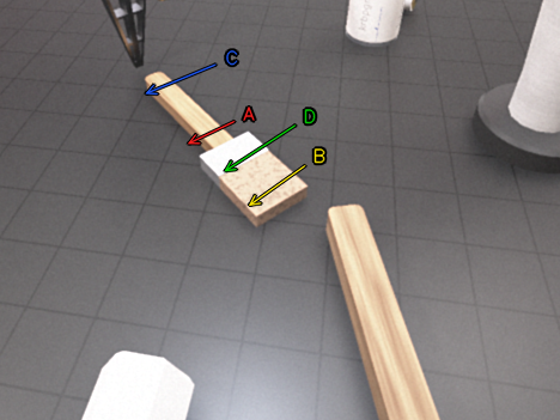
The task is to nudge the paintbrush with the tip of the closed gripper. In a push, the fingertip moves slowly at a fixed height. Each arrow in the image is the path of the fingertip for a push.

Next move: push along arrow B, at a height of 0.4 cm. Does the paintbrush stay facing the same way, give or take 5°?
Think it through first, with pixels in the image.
The push goes from [304, 165] to [250, 204].
In the image, it goes mostly left.
The center of mass is at [221, 146].
The push's line passes below the center of mass.
Pushing left, below the center of mass, turns it clockwise.
Answer: No
